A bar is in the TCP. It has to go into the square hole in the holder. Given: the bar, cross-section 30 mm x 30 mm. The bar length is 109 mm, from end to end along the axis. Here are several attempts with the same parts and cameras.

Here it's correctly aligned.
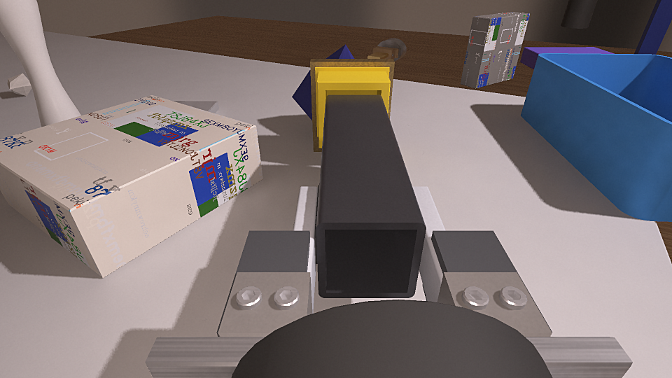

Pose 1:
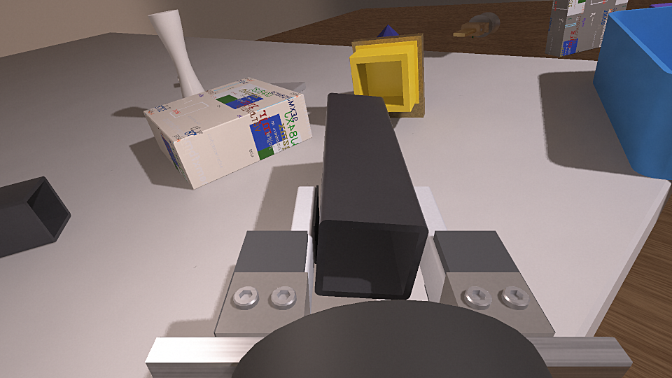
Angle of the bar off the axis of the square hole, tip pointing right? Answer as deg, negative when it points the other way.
-20

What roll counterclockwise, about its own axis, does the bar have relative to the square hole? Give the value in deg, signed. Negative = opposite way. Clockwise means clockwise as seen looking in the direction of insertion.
-14

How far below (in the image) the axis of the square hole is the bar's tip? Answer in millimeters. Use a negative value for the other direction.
-0.1

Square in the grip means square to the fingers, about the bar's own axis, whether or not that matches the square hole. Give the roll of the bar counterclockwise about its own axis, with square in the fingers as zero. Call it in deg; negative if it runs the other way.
-5

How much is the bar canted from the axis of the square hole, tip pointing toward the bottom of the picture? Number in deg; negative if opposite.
3

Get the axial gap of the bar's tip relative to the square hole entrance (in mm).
61.1

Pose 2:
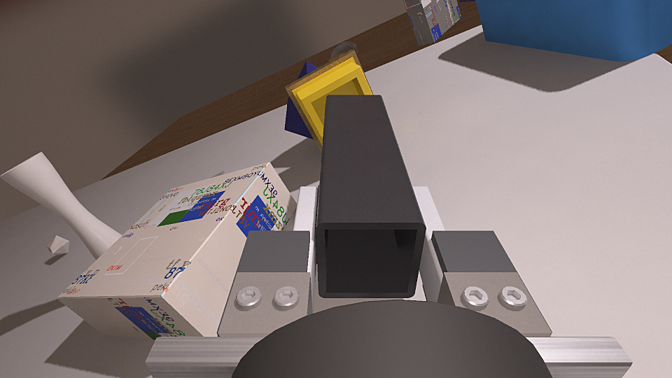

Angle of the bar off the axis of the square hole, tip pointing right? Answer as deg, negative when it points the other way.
11

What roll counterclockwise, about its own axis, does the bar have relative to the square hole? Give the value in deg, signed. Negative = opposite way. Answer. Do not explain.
-26

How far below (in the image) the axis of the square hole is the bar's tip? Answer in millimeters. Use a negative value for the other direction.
-0.1

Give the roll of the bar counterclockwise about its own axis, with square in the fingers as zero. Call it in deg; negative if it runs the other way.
0

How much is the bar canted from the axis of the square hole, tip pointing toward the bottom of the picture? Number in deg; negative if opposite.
-7

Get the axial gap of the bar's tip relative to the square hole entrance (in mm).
21.4
